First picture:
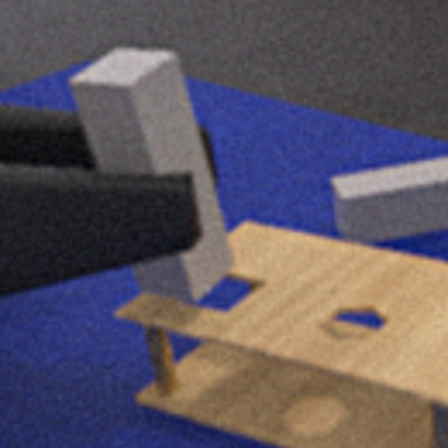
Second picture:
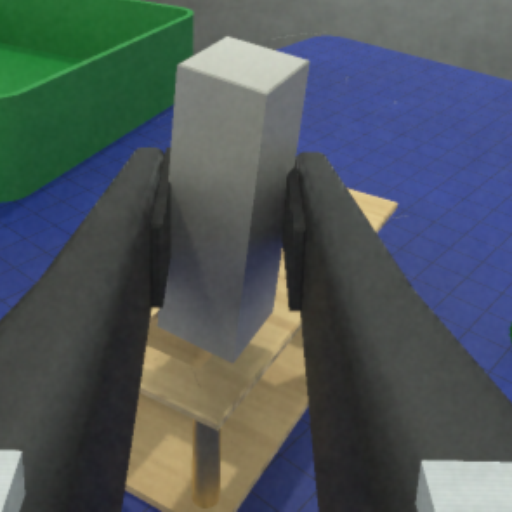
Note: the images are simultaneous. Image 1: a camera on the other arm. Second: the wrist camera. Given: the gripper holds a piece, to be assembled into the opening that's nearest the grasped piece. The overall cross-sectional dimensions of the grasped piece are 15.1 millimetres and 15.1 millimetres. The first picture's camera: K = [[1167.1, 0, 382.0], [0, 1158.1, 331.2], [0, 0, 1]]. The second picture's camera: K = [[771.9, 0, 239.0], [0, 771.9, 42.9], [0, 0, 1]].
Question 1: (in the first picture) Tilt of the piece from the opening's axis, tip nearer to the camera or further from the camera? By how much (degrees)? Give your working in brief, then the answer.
If it were straight, the piece would be seen about 63° from end-on
It's seen about 60° from end-on
Its top leans 63 - 60 = 3° nearer to the camera, so its tip points further from the camera
Answer: 3 degrees further
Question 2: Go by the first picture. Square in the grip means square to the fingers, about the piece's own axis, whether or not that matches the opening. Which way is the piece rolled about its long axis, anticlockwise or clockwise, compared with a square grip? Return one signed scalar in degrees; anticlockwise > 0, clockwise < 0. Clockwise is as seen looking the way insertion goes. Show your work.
Across its tip, its midline runs from [161, 274] to [216, 284]
Square in the fingers, that would run from [155, 284] to [222, 274]
So it's rolled about 28° clockwise
Answer: -28
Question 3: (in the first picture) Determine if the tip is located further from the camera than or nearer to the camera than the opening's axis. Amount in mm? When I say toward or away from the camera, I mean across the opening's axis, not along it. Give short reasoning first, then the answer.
The first picture: tip at [188, 279], opening at [220, 290]
The second picture: tip at [216, 319], opening at [187, 328]
Let g be the gap along the axis, d the offset away from the first picture's camera, and s the offset to the right in the first picture
s ≈ -6.4 mm
In the first picture it looks 3.5 mm out along the axis: 0.88 g + 0.47 d + 0.01 s = 3.5
In the second picture it looks 5.1 mm across the axis (right is positive): -0.99 d - 0.16 s = 5.1
Solving: g = 6.2 mm, d = -4.1 mm
Answer: 4.1 mm nearer
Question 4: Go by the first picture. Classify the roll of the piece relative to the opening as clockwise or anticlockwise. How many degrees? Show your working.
Across its tip, its midline runs from [161, 274] to [216, 284]
Matched to the opening, that would run from [162, 274] to [215, 285]
So it's rolled about 2° anticlockwise
Answer: 2 degrees anticlockwise
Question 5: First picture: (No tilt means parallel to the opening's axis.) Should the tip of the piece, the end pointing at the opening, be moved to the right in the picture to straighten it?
No
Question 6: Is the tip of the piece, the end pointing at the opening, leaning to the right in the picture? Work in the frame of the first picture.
Yes
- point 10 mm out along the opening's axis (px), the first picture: [213, 251]
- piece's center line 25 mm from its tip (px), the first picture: [157, 180]
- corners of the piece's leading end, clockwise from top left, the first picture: [141, 293], [181, 257], [235, 265], [196, 303]
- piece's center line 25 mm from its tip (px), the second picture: [229, 201]
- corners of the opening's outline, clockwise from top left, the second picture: [128, 337], [177, 293], [244, 320], [199, 369]
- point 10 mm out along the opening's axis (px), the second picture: [187, 282]
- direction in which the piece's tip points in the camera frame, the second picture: [-0.10, 0.92, 0.38]
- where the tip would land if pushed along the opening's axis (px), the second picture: [215, 348]
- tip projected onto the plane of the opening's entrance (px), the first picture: [193, 303]
